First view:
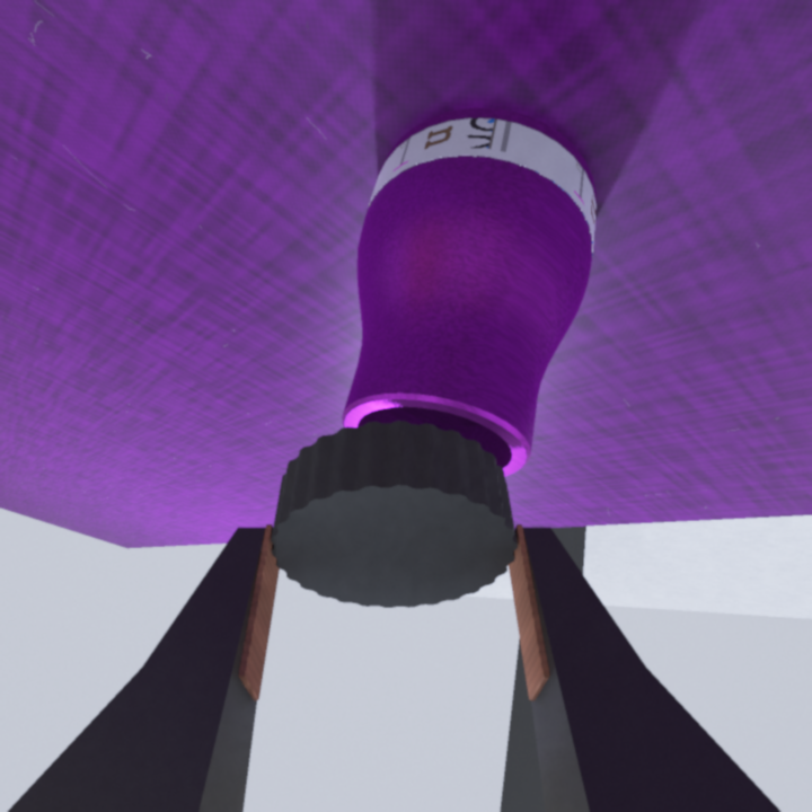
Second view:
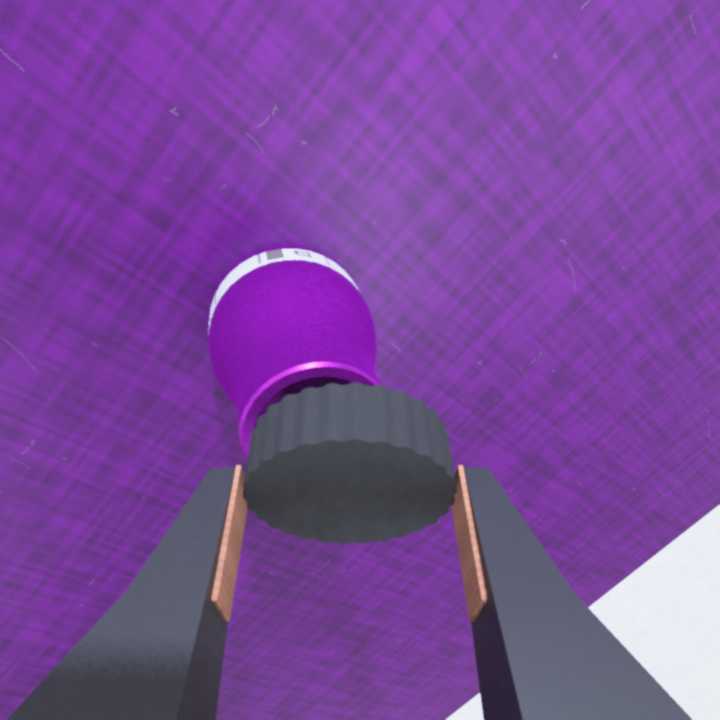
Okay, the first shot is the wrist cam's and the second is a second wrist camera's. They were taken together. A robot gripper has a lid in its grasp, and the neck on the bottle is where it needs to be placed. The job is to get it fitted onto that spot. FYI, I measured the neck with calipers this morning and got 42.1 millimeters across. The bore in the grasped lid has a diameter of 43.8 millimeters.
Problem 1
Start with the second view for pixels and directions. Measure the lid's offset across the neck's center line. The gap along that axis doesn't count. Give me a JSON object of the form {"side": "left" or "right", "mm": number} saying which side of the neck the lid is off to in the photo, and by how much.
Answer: {"side": "right", "mm": 6.7}
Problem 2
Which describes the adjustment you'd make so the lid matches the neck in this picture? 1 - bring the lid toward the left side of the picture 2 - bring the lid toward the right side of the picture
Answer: 1
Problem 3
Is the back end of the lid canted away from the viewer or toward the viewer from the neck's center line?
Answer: away
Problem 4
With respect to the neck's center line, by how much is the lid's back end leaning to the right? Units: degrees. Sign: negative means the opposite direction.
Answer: -16
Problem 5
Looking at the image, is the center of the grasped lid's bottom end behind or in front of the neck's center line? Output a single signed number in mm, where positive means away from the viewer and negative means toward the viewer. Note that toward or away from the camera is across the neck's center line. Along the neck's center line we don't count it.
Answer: -2.0
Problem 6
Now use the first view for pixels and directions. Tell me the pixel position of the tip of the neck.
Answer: x=433, y=445
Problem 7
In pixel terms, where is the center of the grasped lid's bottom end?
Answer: x=393, y=495
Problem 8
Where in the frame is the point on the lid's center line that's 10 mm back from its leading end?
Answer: x=393, y=536
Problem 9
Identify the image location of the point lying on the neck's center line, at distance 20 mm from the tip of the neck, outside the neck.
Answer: x=414, y=533
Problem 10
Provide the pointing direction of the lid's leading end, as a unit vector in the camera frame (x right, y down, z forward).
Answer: [0.00, -0.72, 0.70]
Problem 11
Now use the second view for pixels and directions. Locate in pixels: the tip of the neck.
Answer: x=318, y=430
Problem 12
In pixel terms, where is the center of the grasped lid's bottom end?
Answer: x=349, y=446
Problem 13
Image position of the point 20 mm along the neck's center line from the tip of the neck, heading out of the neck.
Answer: x=332, y=482
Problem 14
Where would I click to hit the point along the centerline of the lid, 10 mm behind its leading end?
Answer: x=349, y=482
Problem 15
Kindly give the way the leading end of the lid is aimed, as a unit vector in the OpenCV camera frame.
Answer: [0.00, -0.72, 0.70]
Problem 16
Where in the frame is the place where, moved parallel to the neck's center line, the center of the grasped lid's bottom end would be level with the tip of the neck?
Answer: x=339, y=417
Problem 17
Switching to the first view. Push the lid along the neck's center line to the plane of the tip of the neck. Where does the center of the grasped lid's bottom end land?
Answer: x=405, y=445
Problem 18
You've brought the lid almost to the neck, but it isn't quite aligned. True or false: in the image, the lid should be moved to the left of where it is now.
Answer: False
